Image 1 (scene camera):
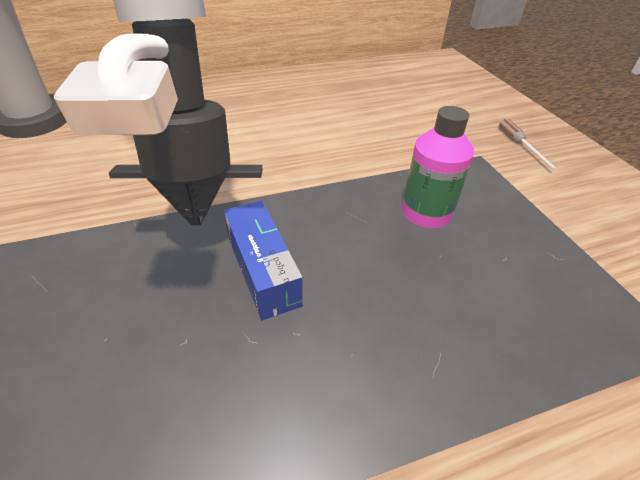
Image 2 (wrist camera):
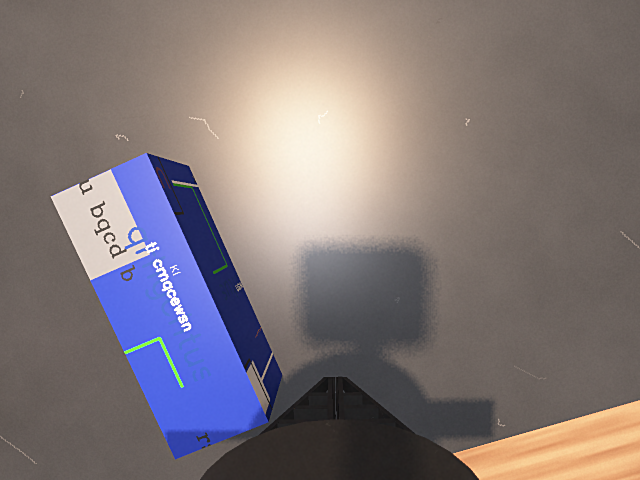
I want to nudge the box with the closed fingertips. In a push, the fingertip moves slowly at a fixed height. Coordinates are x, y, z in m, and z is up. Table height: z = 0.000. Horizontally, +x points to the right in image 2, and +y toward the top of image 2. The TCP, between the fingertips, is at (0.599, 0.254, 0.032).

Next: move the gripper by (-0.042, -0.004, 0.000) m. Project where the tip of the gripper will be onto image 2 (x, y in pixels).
(226, 391)

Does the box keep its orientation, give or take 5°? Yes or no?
No

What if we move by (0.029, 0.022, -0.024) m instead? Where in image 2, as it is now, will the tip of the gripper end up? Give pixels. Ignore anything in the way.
(402, 309)

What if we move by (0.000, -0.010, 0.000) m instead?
(335, 408)

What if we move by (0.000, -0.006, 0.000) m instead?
(335, 398)

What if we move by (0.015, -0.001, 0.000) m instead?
(374, 385)
